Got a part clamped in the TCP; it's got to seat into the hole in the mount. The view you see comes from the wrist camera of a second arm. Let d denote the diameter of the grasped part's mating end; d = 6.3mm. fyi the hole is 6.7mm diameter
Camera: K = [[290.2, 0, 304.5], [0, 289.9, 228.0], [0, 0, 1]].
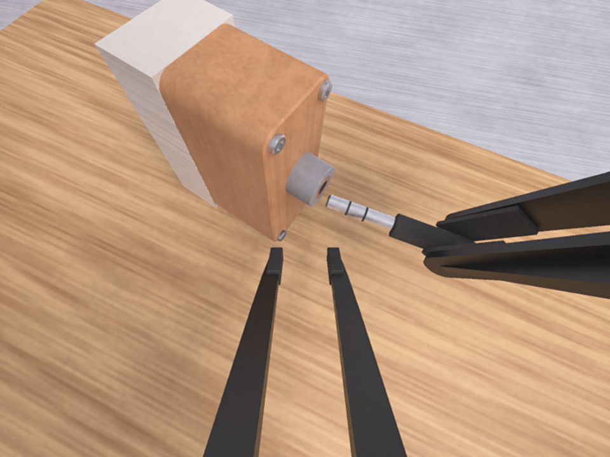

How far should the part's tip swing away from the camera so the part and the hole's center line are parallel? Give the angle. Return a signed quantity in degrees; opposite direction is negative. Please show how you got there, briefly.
If it were straight, the part would be seen about 81° from end-on
It's seen about 88° from end-on
Its tail end leans 88 - 81 = 7° away from the camera, so its tip points towards the camera
=> 7

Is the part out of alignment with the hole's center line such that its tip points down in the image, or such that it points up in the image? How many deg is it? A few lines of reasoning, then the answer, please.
Tip at (327, 200)
50 mm back along its center line: (439, 241)
If it were straight, that would be at (433, 264)
The difference has a component of 23.3 px up in the image
At about 2.49 px/mm, that's 23.3 / 2.49 = 9.4 mm
Its tail end leans asin(9.4 / 50) = 11° that way, so its tip points down in the image
=> 11 degrees down

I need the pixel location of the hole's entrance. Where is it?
(322, 187)

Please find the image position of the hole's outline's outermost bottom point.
(318, 194)

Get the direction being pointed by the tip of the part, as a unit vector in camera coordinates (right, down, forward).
[-0.93, -0.35, 0.07]

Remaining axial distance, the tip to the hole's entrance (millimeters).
4.9 mm

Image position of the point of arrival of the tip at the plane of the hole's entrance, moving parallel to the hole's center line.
(317, 194)

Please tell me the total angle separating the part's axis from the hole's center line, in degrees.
13
